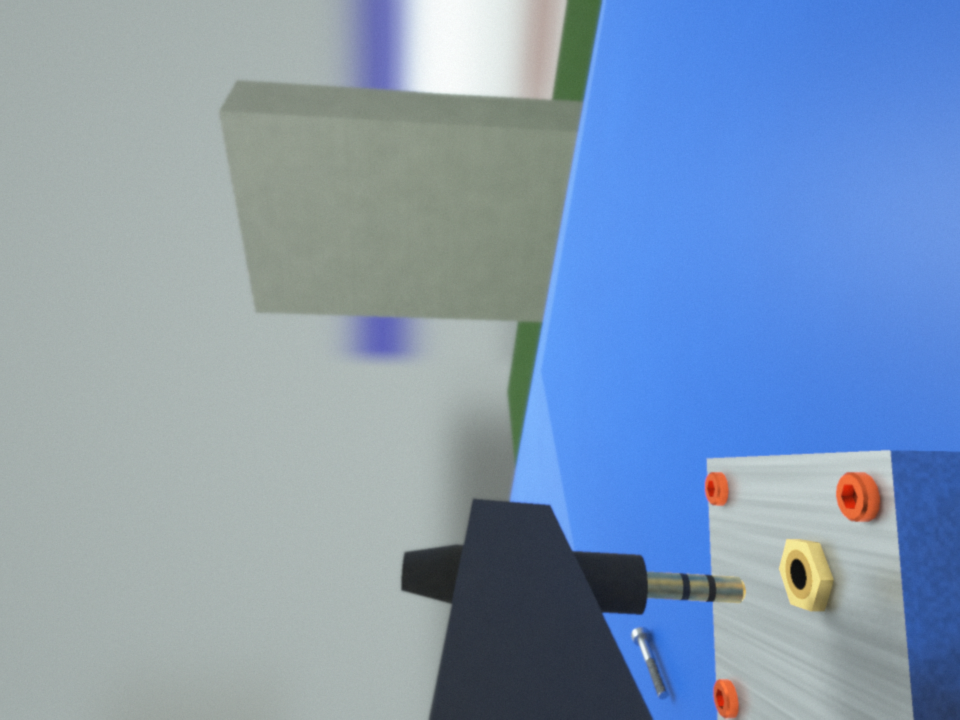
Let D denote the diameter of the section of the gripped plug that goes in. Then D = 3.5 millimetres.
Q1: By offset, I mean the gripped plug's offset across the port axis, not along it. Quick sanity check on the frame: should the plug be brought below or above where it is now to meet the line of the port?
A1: Above
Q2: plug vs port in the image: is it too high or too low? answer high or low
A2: low
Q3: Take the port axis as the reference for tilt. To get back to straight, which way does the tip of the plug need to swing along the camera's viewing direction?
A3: Away from the camera
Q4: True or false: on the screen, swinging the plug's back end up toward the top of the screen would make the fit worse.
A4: True
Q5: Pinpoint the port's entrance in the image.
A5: [798, 574]
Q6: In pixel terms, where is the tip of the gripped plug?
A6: [742, 590]
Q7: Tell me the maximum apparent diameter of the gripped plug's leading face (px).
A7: 19 px
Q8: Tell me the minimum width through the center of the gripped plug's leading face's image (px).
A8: 7 px
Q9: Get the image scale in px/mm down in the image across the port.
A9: 7.7
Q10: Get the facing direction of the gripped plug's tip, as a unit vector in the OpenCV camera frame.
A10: [1.00, 0.06, 0.01]
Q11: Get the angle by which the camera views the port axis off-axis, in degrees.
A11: 60.5°
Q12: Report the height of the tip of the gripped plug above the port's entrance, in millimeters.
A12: 8.3 mm
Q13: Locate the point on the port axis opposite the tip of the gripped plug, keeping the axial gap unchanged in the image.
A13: [741, 574]
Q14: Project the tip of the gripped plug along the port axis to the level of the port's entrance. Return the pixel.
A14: [799, 589]
